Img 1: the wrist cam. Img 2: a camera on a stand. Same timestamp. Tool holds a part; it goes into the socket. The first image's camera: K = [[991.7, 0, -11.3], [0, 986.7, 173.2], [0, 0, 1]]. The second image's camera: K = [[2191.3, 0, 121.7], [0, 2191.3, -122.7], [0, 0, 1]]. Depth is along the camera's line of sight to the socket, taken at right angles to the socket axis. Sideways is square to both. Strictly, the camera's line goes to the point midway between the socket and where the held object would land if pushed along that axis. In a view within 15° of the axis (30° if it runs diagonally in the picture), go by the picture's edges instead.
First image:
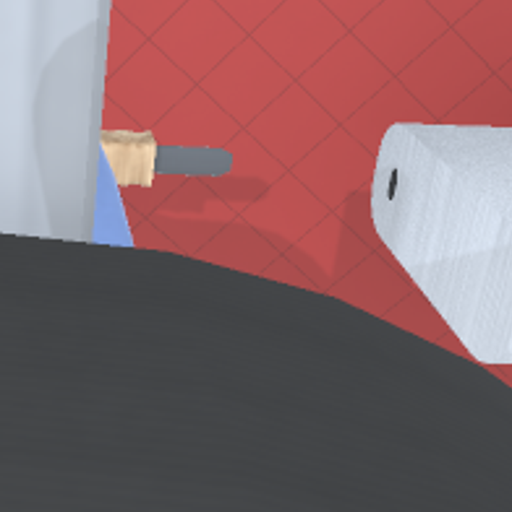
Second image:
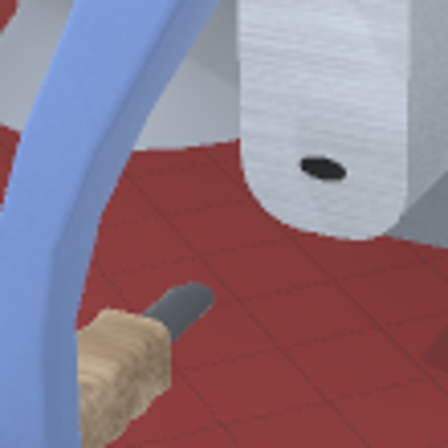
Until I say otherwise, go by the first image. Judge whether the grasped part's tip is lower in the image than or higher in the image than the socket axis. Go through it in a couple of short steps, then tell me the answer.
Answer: Tip at [231, 162], socket at [392, 184]
Gap along the axis ≈ 22.1 mm
Pushed straight in, it lands at [389, 168]
Its miss has a component of 15.5 px up in the image
Scale that way ≈ 7.15 px/mm
Offset = 15.5 / 7.15 = 2.2 mm
So: Higher

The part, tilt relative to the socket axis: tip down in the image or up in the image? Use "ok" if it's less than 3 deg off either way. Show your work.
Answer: Tip at [231, 162]
10 mm back along its center line: [159, 159]
If it were straight, that would be at [159, 160]
The difference has a component of 0.8 px up in the image
At about 7.11 px/mm, that's 0.8 / 7.11 = 0.1 mm
Its back end leans asin(0.1 / 10) = 1° that way, so its tip points down in the image
So: ok

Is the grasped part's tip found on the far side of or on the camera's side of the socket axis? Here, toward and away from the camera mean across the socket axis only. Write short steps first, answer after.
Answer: The first image: tip at [231, 162], socket at [392, 184]
The second image: tip at [199, 289], socket at [323, 168]
Let g be the gap along the axis, d the offset away from the first image's camera, and s the offset downward in the first image
s ≈ -2.2 mm
In the first image it looks 21.1 mm out along the axis: 0.93 g + 0.38 d = 21.1
In the second image it looks 0.4 mm across the axis (down is positive): 0.9 d + 0.44 s = 0.4
Solving: g = 22.1 mm, d = 1.5 mm
So: Far side
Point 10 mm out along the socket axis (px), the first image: [320, 181]
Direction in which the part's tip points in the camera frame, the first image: [1.00, 0.05, 0.00]
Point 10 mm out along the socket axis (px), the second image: [276, 212]
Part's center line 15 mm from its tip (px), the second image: [111, 371]
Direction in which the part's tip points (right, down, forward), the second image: [0.50, -0.28, 0.82]
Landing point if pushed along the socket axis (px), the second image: [309, 187]

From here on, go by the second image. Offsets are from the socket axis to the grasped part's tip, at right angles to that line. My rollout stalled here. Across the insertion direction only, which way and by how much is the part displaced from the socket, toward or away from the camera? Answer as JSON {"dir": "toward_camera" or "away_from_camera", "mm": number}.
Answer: {"dir": "away_from_camera", "mm": 2.6}

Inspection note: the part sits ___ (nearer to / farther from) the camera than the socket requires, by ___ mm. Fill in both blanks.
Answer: Farther from, 2.6 mm
